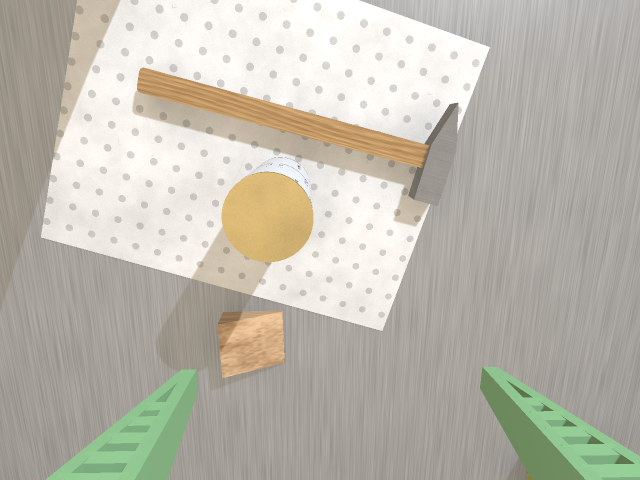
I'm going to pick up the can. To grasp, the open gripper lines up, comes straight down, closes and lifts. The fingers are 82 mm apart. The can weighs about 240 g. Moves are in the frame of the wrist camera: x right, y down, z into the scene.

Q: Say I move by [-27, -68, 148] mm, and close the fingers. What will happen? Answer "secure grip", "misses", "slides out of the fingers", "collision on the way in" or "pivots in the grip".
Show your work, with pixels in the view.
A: Open fingertips: [222, 195] and [350, 196]
Their height above the table: 105 mm
Way in: clear.
The fingers overlap it by 29 mm from their tips.
Width at the pads: 54 mm
Once gripped, the pads press on it about 10° from head-on.
Weight: about 240 g
Center of mass: [275, 199], 9 mm horizontally from the middle of where it's gripped
The pads can hold that.
Answer: secure grip

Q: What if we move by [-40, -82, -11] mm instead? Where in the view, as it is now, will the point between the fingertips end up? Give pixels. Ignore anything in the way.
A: [189, 79]

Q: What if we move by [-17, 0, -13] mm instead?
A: [279, 395]
